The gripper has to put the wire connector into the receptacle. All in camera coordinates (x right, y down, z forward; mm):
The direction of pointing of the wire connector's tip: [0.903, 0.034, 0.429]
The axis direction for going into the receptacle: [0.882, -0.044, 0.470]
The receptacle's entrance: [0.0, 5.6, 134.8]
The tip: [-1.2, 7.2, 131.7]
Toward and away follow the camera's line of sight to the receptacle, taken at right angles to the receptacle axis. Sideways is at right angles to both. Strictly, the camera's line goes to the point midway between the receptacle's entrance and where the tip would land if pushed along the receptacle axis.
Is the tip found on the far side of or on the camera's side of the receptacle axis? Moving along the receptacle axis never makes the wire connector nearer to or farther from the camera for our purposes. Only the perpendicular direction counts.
camera's side
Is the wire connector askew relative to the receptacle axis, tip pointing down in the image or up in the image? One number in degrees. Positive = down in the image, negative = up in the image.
5
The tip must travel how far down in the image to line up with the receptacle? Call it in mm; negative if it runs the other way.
-1.6
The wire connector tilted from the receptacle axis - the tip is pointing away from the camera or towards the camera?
towards
